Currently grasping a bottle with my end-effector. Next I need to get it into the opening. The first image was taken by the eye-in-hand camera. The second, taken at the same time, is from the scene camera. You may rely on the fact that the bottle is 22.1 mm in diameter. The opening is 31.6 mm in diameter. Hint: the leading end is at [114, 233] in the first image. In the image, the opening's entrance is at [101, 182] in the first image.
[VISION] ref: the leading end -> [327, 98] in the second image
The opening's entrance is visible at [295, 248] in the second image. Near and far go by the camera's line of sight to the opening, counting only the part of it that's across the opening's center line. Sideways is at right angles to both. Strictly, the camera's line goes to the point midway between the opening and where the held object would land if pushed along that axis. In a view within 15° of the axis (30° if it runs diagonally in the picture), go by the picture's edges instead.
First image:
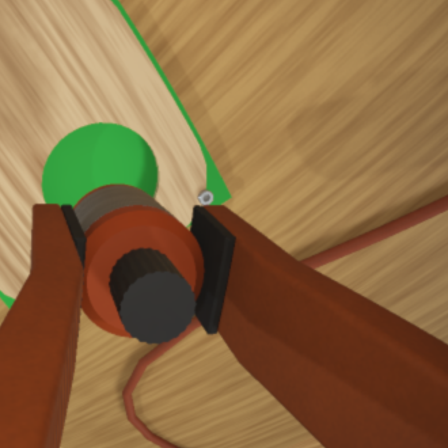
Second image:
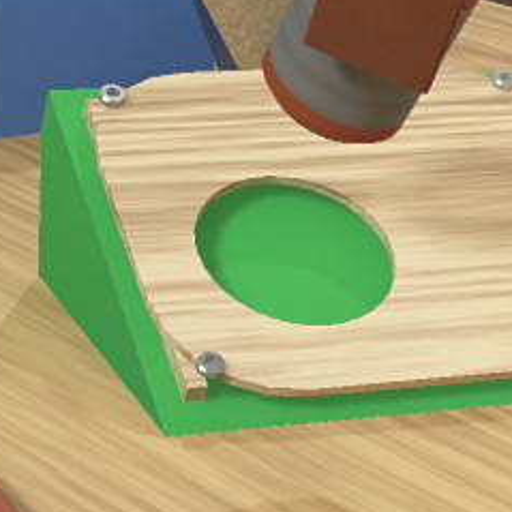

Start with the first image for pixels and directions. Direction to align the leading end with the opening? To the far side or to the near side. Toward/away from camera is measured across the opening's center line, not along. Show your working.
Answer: The first image: leading end at [114, 233], opening at [101, 182]
The second image: leading end at [327, 98], opening at [295, 248]
Let g be the gap along the axis, d the offset away from the first image's camera, and s the offset to the right in the first image
s ≈ -3.5 mm
In the first image it looks 10.7 mm out along the axis: 0.37 g + 0.93 d + 0.03 s = 10.7
In the second image it looks 21.4 mm out along the axis: 0.74 g - 0.33 d - 0.59 s = 21.4
Solving: g = 26.6 mm, d = 1.0 mm
=> near side
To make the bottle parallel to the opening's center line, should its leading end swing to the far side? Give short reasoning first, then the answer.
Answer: Leading end at [114, 233]
30 mm back along its center line: [141, 278]
If it were straight, that would be at [152, 304]
The difference has a component of 26.9 px to the near side
At about 5.02 px/mm, that's 26.9 / 5.02 = 5.4 mm
Its tail end leans asin(5.4 / 30) = 10° that way, so its leading end points to the far side
=> no
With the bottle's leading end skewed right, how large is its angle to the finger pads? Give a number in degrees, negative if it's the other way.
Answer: 5
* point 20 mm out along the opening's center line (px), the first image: [119, 209]
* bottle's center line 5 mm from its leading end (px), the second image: [342, 72]
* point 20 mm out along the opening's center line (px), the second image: [329, 151]
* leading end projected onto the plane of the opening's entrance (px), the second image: [283, 232]
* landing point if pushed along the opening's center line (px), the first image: [92, 192]
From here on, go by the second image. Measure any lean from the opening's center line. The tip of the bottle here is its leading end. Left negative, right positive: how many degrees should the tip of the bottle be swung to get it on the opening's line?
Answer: 9°
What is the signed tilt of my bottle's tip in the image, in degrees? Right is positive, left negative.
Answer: -9°
